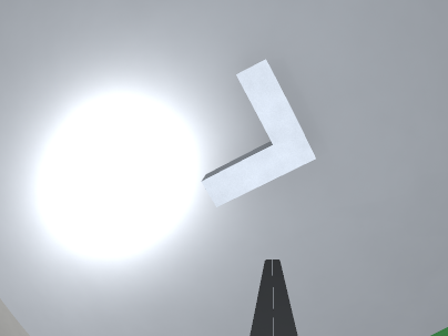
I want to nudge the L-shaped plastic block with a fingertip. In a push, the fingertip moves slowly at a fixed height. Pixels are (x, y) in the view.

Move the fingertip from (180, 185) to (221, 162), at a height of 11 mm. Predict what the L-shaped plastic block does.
It slides along with almost no turn.

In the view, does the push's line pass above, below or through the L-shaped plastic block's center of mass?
Through it

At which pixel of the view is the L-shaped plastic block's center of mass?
(262, 141)

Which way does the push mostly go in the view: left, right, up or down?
right
